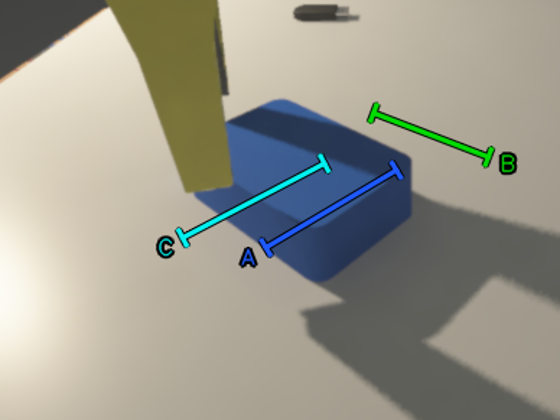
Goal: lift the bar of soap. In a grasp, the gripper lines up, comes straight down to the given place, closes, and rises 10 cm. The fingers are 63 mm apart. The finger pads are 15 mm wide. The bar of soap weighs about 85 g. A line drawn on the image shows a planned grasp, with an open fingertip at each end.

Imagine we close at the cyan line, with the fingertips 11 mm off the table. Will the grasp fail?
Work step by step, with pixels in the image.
Open fingertips: [182, 237] and [324, 163]
Way in: a finger hits the bar of soap at [335, 143].
Answer: Yes
